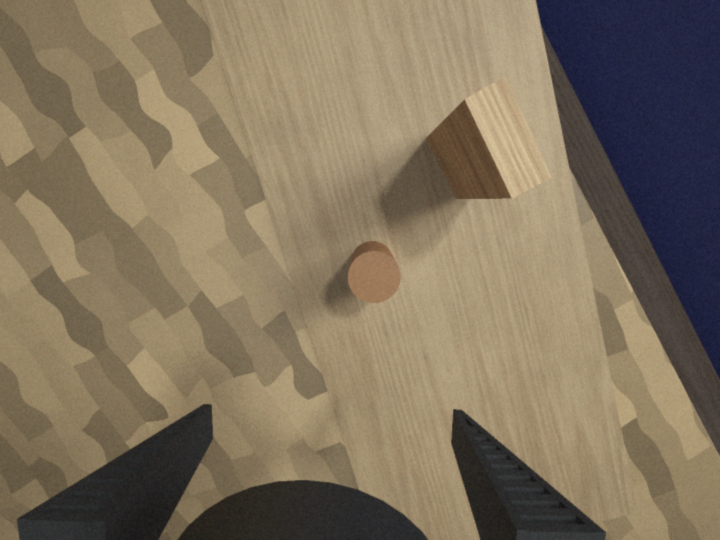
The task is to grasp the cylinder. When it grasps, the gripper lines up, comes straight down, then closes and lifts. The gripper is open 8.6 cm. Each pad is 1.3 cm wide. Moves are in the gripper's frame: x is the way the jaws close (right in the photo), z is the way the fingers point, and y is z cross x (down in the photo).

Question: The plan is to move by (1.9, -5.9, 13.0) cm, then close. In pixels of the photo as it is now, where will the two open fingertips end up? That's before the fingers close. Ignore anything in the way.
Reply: (311, 230) and (444, 232)

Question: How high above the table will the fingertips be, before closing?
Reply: 3.0 cm

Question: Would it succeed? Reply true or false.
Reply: false
